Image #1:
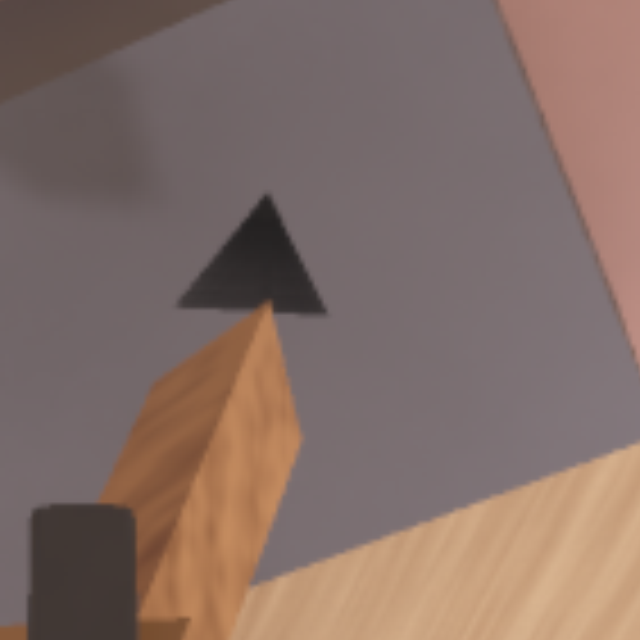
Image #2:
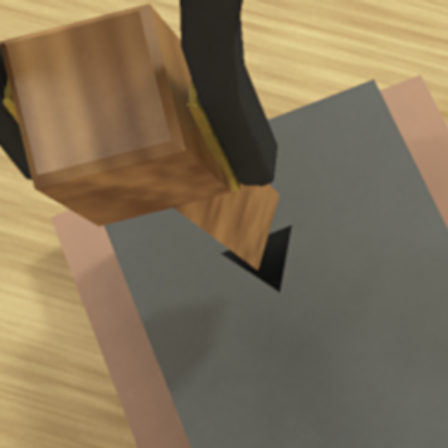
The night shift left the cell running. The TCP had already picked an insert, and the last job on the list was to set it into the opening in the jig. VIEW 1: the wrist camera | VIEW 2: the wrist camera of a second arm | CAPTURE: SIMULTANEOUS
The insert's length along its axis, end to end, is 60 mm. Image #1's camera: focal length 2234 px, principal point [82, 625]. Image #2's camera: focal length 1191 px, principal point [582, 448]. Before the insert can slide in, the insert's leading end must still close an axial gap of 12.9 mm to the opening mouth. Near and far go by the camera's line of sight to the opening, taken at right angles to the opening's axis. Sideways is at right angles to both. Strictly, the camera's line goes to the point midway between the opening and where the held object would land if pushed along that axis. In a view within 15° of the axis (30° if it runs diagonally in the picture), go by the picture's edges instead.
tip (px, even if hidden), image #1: [243, 369]
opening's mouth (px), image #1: [256, 272]
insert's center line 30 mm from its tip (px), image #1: [145, 606]
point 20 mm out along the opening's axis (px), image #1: [272, 414]
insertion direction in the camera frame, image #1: [0.00, -0.64, 0.76]
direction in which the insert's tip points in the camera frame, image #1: [0.27, -0.61, 0.74]
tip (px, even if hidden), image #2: [248, 227]
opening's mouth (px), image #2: [264, 256]
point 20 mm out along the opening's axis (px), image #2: [232, 194]
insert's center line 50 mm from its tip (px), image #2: [125, 124]
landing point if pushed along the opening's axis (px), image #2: [267, 266]
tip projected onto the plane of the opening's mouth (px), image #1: [234, 280]

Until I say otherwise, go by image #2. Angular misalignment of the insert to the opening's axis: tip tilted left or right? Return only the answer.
right

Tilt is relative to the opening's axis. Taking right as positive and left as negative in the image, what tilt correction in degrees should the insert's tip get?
-8°

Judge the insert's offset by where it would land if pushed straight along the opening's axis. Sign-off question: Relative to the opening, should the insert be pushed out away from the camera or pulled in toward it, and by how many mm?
Out away from the camera, 1.9 mm

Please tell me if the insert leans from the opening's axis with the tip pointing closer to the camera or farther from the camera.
farther

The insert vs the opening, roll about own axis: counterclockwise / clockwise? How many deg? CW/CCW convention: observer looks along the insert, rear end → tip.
clockwise, 11°

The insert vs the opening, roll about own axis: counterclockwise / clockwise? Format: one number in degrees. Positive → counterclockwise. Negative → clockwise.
-11

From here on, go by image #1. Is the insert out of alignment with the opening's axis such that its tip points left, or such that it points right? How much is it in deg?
right, 15°

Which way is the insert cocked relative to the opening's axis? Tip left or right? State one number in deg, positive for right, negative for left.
+15

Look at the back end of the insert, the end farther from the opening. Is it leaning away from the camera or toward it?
Toward it

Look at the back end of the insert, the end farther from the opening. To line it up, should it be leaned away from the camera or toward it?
Away
